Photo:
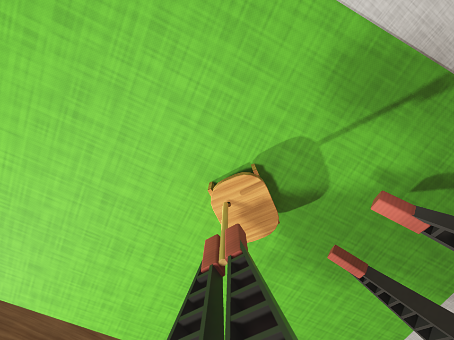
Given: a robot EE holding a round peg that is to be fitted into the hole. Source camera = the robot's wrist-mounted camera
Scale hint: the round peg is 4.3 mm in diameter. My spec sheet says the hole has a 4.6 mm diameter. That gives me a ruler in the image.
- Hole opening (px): [228, 204]
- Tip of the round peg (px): [225, 204]
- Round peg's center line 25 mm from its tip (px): [224, 221]
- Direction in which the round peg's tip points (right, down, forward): [0.01, -0.30, 0.95]
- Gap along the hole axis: 6.5 mm
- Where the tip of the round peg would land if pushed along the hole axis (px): [225, 200]
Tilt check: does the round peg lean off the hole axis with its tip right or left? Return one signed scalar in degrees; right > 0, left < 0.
1
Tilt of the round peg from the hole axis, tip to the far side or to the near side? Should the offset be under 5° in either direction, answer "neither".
neither
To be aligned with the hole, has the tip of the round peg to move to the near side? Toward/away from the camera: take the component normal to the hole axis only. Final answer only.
No
